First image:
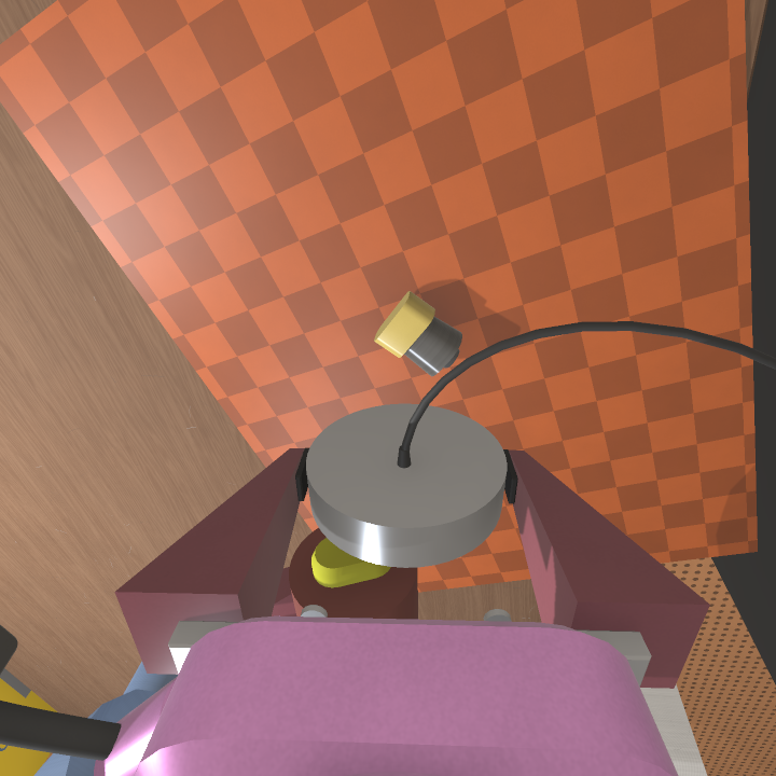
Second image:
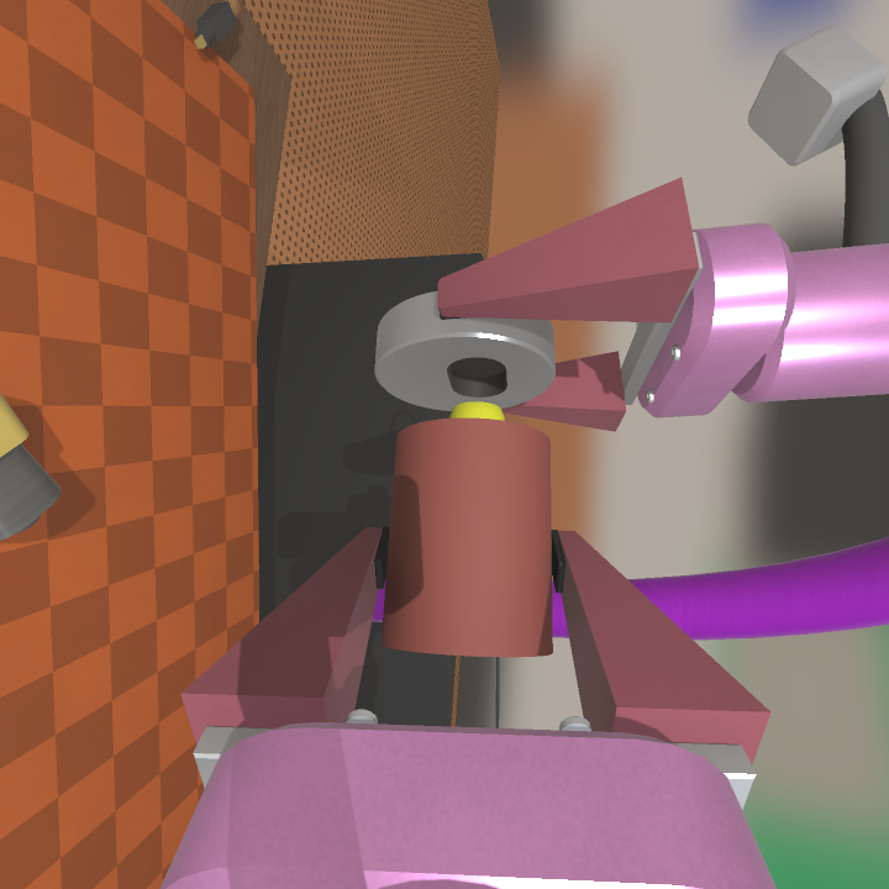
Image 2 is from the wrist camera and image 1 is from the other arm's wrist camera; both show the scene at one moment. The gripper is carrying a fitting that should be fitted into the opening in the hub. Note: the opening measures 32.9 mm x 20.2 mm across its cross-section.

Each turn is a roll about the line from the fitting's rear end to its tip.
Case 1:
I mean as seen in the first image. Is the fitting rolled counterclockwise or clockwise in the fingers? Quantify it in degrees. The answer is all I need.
11 deg counterclockwise
